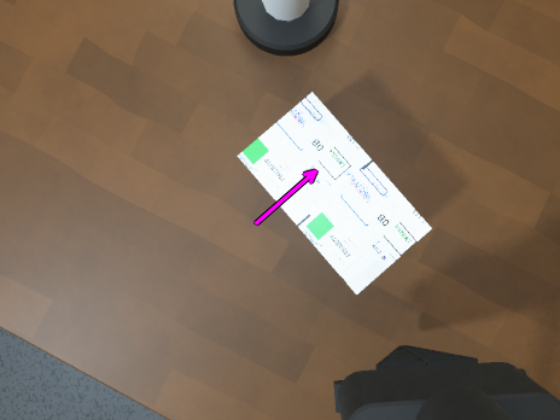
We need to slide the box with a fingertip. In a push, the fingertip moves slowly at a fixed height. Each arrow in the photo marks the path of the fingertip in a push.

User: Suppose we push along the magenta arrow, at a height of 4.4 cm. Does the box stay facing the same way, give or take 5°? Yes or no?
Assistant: No
